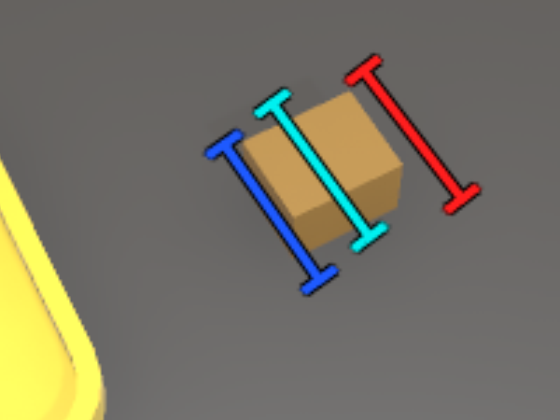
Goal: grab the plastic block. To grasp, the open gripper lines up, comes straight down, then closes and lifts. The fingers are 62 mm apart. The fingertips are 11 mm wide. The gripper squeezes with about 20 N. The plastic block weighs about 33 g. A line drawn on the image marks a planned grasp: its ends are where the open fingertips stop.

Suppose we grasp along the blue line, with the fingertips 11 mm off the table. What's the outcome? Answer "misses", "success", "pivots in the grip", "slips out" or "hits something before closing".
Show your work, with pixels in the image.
Open fingertips: [224, 144] and [319, 279]
Way in: clear.
The fingers overlap it by 15 mm from their tips.
Width at the pads: 33 mm
Once gripped, the pads press on it head-on.
Weight: about 33 g
Center of mass: [321, 175], 20 mm horizontally from the middle of where it's gripped
The pads can hold that.
Answer: success
